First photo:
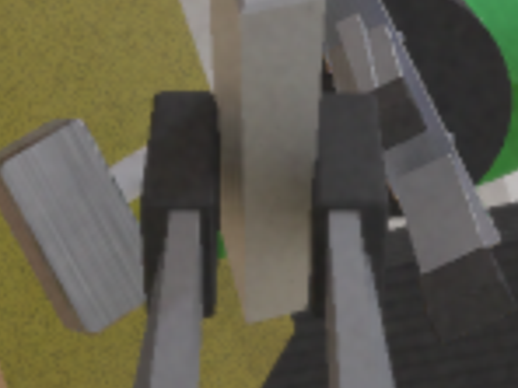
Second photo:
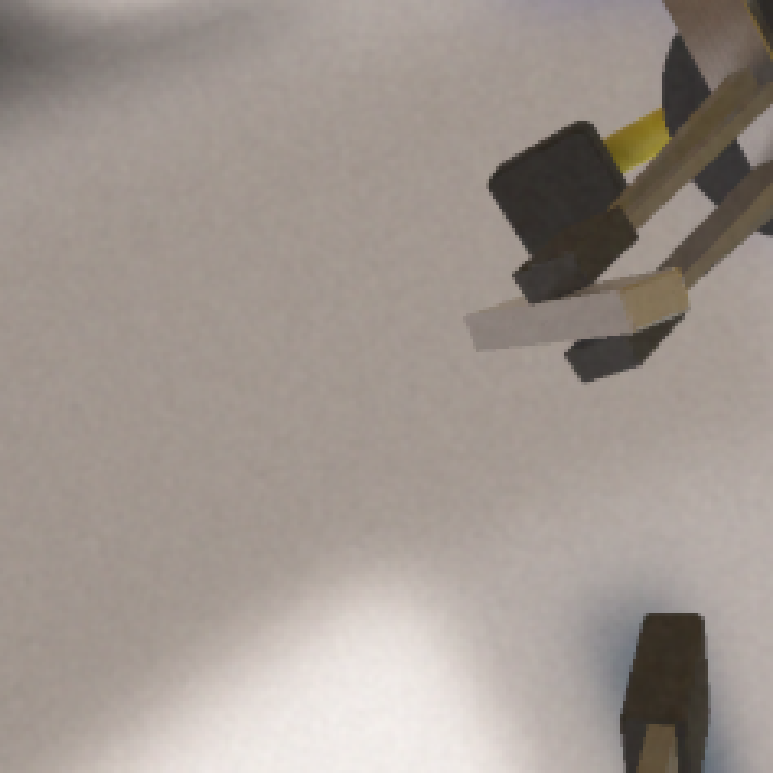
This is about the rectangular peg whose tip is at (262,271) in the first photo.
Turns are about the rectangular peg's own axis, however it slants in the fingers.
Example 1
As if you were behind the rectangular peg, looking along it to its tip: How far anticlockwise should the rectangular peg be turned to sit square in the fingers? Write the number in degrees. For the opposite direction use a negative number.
-15
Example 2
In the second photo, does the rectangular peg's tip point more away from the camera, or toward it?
toward
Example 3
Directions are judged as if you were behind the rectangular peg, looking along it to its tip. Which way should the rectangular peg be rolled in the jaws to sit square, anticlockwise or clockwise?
clockwise
